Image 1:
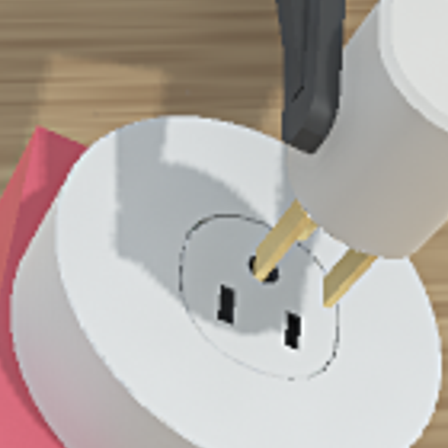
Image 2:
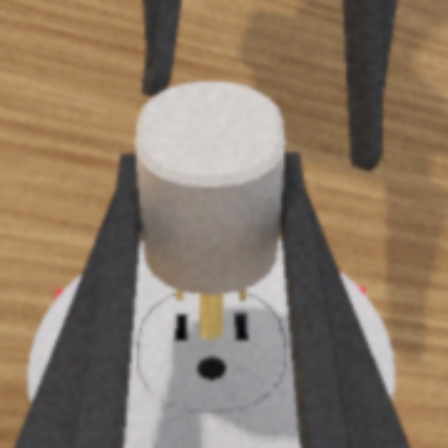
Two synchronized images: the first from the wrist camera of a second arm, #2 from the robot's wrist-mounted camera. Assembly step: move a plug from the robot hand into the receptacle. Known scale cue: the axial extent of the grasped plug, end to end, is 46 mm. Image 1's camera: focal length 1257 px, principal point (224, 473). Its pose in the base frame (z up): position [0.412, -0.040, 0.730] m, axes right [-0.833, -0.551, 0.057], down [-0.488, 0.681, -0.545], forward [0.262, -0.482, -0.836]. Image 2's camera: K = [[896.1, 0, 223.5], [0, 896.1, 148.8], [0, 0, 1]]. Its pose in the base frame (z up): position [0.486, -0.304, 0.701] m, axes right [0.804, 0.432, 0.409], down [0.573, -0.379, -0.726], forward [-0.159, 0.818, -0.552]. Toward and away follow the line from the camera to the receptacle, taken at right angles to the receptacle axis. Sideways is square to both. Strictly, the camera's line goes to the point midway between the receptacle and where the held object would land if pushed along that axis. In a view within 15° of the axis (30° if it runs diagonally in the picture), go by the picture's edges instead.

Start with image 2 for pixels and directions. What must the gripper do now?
It's lined up and straight, so guide it straight in.
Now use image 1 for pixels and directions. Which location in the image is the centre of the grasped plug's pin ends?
(293, 257)
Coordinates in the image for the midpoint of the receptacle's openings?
(261, 294)
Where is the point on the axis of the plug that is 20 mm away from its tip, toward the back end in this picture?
(359, 179)
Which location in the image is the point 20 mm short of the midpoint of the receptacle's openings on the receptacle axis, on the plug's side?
(322, 223)
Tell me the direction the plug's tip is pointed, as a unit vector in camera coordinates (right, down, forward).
[-0.46, 0.46, 0.76]
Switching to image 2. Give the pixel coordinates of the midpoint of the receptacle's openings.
(211, 345)
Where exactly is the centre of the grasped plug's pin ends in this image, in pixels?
(211, 309)
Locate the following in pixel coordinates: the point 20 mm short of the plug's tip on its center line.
(210, 237)
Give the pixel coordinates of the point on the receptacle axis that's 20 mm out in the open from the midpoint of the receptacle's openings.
(211, 278)
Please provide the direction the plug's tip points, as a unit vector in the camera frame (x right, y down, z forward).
[0.00, 0.79, 0.61]
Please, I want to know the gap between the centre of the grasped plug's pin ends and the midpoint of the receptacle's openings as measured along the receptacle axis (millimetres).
10.9
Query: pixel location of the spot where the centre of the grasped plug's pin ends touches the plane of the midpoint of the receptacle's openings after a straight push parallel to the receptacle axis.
(211, 345)
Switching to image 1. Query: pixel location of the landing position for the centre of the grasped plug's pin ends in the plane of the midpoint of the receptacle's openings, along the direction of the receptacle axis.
(261, 294)
